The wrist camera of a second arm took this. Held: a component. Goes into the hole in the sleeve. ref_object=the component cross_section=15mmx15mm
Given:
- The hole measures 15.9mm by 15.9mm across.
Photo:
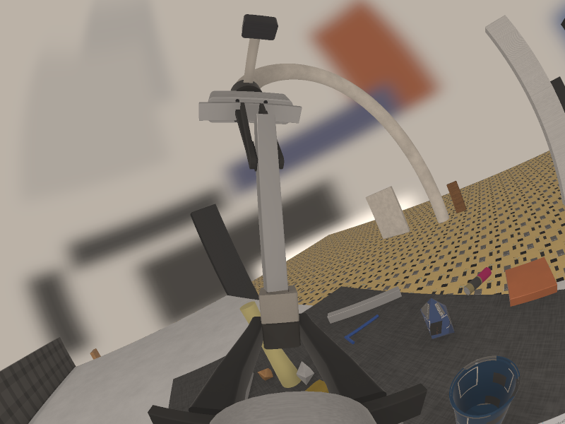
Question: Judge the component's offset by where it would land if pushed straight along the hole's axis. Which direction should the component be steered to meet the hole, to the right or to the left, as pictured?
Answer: It should be steered to the right.

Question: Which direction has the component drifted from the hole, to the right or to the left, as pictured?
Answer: It has drifted to the left.

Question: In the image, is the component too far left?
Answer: Yes
